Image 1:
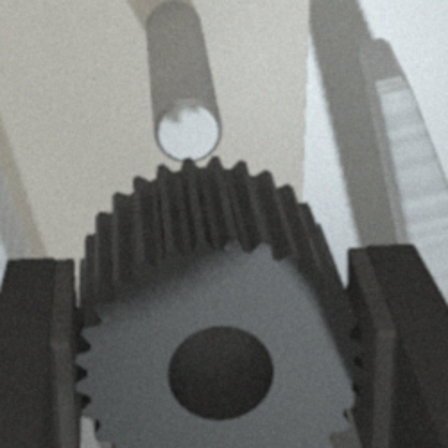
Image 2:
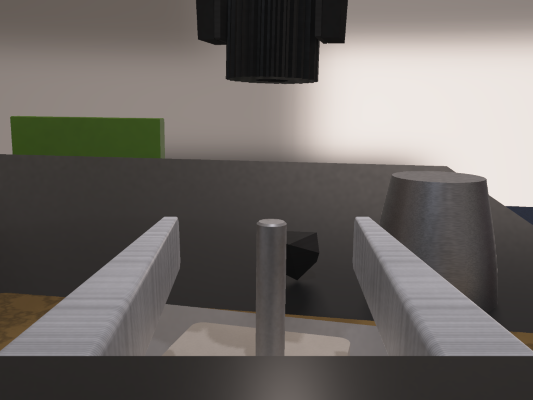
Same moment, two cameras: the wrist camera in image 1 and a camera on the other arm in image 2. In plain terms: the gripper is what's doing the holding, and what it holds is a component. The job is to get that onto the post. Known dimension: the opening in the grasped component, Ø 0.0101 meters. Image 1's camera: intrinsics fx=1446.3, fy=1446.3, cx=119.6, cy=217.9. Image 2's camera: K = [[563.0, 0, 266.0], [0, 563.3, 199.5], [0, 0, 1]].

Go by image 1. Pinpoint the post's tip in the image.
[188, 132]

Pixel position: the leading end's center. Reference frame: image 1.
[204, 275]

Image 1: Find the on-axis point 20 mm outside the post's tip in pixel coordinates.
[196, 188]

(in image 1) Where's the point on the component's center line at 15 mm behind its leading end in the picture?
[214, 335]

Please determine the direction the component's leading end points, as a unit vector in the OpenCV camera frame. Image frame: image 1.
[-0.01, -0.36, 0.93]

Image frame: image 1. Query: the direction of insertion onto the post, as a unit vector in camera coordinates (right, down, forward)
[-0.01, -0.40, 0.92]

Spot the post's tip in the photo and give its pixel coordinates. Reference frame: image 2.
[271, 221]

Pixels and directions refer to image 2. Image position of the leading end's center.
[271, 80]

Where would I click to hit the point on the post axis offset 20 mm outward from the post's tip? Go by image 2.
[272, 157]

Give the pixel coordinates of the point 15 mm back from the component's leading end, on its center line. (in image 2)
[273, 28]

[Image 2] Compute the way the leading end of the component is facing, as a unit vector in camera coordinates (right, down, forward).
[-0.03, 0.99, 0.13]

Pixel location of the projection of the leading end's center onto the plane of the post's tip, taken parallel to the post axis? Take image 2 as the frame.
[270, 221]

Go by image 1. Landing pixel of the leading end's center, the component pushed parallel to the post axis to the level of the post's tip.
[186, 137]

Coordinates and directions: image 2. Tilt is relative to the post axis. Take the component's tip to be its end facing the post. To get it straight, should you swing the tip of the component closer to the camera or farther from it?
farther
